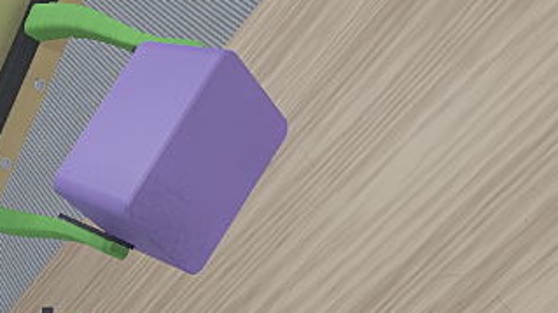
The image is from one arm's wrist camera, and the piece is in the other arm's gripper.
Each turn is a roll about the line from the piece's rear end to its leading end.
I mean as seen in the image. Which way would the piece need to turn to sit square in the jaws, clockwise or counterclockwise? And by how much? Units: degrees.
11° counterclockwise

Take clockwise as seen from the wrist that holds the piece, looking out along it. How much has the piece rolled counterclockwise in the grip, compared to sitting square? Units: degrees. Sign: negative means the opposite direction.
11

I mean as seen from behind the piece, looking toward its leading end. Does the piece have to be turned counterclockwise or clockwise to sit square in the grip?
clockwise
